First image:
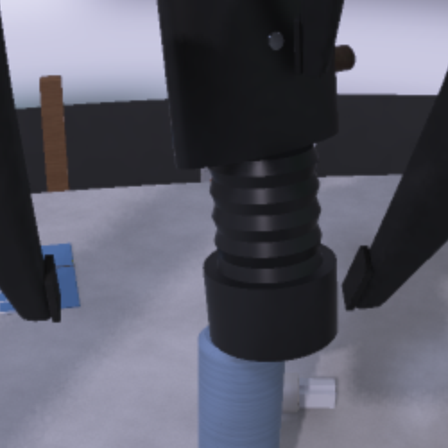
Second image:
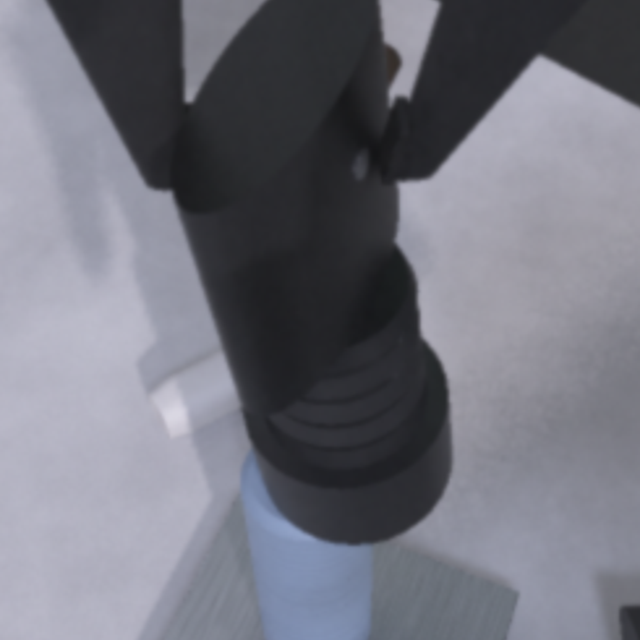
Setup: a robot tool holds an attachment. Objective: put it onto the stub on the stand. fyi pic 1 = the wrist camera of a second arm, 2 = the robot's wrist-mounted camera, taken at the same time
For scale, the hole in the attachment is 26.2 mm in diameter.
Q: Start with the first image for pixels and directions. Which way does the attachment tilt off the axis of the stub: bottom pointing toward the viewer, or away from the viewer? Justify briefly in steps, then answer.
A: Bottom at (273, 330)
50 mm back along its center line: (262, 158)
If it were straight, that would be at (280, 160)
The difference has a component of 1.6 px away from the viewer
At about 1.17 px/mm, that's 1.6 / 1.17 = 1.4 mm
Its rear end leans asin(1.4 / 50) = 2° that way, so its bottom points toward the viewer
=> Toward
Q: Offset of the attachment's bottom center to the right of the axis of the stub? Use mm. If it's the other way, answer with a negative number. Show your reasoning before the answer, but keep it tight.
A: Bottom at (273, 330), stub at (242, 333)
Gap along the axis ≈ 3.5 mm
Pushed straight on, it lands at (273, 340)
Its miss has a component of 31.4 px to the right
Scale that way ≈ 3.49 px/mm
Offset = 31.4 / 3.49 = 9.0 mm
=> 9.0
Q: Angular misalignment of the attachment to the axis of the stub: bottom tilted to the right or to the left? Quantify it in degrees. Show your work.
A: Bottom at (273, 330)
50 mm back along its center line: (262, 158)
If it were straight, that would be at (280, 160)
The difference has a component of 18.3 px to the left
At about 3.9 px/mm, that's 18.3 / 3.9 = 4.7 mm
Its rear end leans asin(4.7 / 50) = 5° that way, so its bottom points to the right
=> 5° right
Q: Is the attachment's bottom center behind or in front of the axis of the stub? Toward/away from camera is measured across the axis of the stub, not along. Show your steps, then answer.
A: The first image: bottom at (273, 330), stub at (242, 333)
The second image: bottom at (355, 455), stub at (306, 472)
Let g be the gap along the axis, d the offset away from the first image's camera, and s the offset to the right in the first image
s ≈ 9.0 mm
In the first image it looks 1.2 mm out along the axis: 0.87 g + 0.5 d - 0.01 s = 1.2
In the second image it looks 2.5 mm out along the axis: 0.5 g + 0.77 d + 0.39 s = 2.5
Solving: g = 3.6 mm, d = -3.6 mm
=> In front
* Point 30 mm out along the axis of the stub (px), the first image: (244, 237)
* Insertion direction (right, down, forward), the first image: [0.01, 0.86, 0.51]
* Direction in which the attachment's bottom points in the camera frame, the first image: [0.10, 0.88, 0.47]
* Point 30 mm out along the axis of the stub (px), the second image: (299, 382)
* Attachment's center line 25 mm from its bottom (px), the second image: (341, 382)
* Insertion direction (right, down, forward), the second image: [0.06, 0.68, 0.73]
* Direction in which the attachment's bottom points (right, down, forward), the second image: [0.16, 0.66, 0.73]
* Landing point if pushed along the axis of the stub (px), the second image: (356, 465)
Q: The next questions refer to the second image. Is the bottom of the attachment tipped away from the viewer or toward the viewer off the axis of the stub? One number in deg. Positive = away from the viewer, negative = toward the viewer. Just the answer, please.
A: 1
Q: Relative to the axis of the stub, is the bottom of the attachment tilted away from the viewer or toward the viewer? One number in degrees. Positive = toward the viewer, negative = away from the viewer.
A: -1
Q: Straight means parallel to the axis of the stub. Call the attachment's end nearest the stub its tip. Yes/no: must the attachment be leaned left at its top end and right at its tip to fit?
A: no
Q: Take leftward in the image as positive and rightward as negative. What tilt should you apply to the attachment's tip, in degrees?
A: 5°
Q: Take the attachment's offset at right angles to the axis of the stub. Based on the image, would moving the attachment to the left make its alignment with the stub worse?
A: No
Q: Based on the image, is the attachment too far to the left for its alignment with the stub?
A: No
